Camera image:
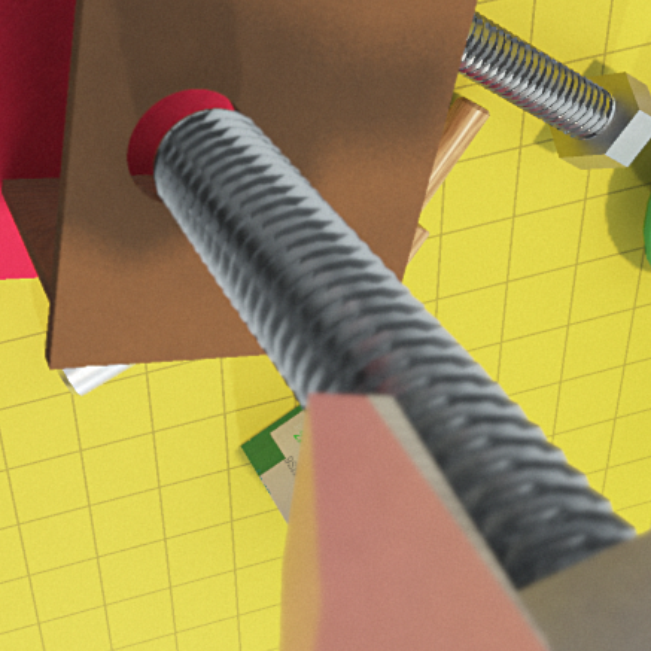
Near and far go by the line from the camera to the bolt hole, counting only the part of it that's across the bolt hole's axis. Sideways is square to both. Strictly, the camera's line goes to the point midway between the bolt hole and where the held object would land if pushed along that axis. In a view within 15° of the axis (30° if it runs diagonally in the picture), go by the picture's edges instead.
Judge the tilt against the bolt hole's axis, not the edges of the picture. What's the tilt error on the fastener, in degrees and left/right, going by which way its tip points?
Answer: 2° right
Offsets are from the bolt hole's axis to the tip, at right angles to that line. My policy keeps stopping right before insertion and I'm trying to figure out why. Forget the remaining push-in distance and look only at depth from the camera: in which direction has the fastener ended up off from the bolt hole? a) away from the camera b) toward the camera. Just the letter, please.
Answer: a
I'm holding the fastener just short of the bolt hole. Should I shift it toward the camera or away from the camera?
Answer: I should shift it toward the camera.
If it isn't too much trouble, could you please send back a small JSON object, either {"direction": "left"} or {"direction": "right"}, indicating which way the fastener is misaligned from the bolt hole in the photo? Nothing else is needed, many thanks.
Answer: {"direction": "right"}
